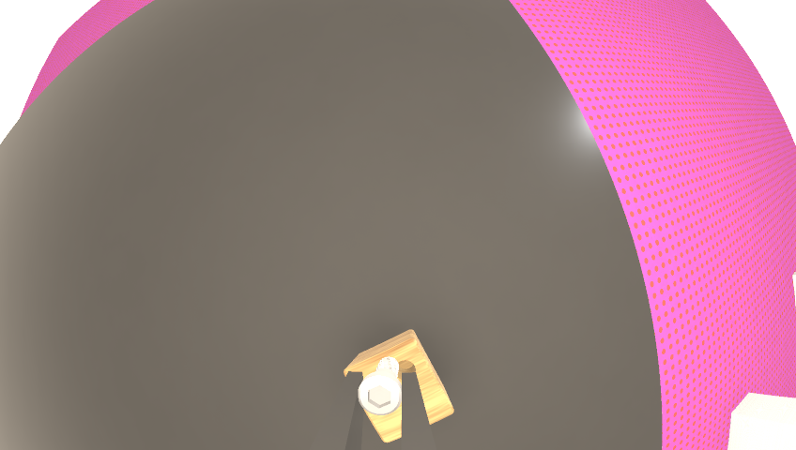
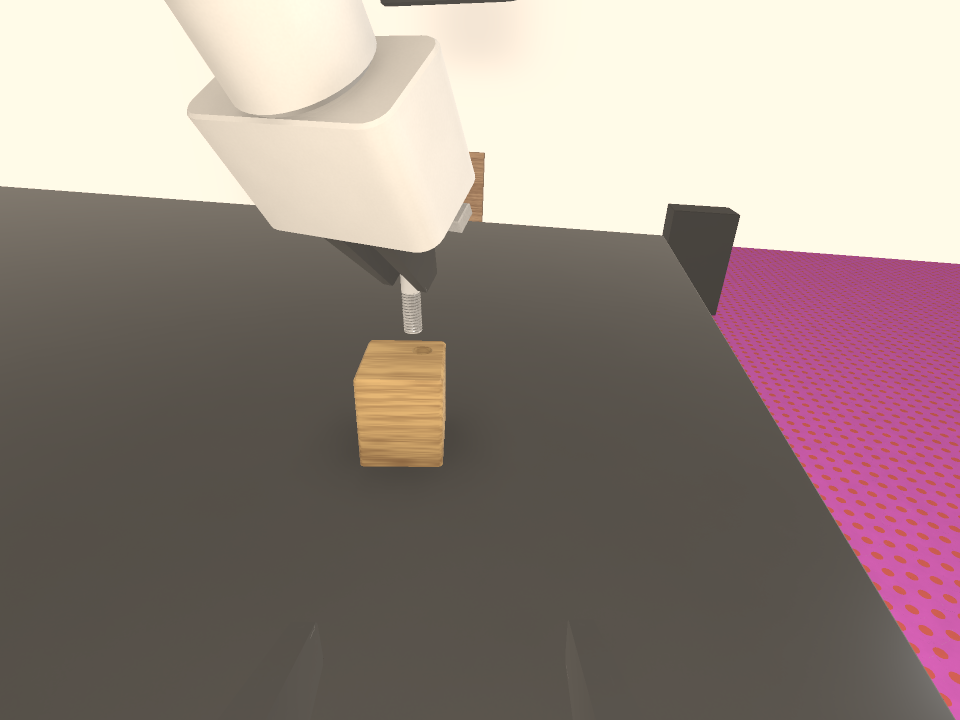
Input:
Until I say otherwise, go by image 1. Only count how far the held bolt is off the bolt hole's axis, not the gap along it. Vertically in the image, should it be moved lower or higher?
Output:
Lower
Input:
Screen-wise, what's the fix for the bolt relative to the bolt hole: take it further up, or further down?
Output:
Take it further down on the screen.
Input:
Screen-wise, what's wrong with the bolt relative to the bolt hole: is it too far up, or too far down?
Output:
It's too far up on the screen.
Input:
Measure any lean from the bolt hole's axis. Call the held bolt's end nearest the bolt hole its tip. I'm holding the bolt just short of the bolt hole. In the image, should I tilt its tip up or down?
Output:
Down
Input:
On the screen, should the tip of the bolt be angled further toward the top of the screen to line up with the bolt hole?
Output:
No
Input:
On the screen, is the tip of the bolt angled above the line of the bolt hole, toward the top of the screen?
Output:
Yes
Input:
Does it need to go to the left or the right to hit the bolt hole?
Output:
right
